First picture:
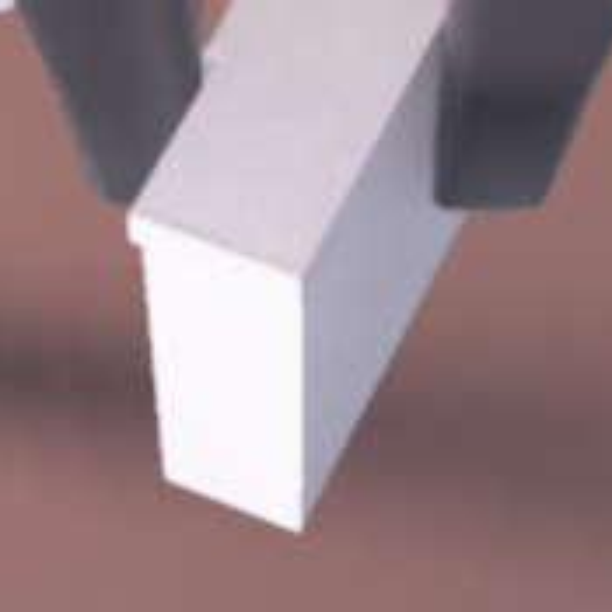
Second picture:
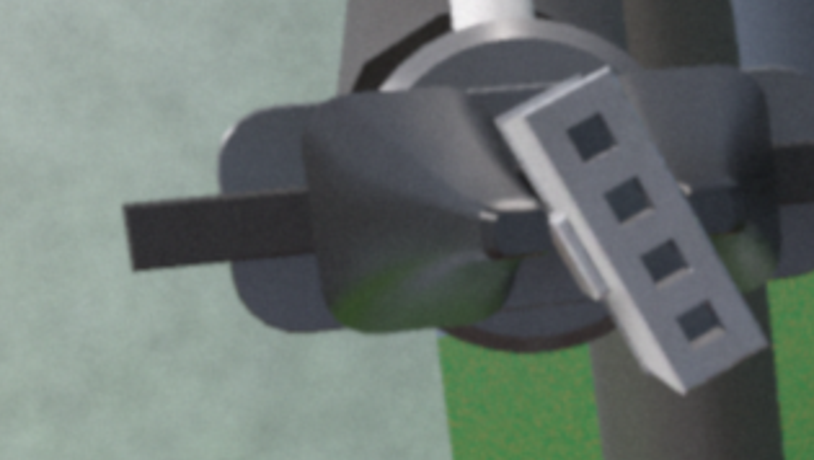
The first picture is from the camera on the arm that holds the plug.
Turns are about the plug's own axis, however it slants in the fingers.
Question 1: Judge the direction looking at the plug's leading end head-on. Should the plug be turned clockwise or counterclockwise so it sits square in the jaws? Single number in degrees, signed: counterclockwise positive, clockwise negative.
-24
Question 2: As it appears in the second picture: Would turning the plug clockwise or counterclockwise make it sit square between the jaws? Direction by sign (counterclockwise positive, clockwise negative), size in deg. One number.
-24
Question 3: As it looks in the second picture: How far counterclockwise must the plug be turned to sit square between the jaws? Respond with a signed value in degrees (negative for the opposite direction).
-24
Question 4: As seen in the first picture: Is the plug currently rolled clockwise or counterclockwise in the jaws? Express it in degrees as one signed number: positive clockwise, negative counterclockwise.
24
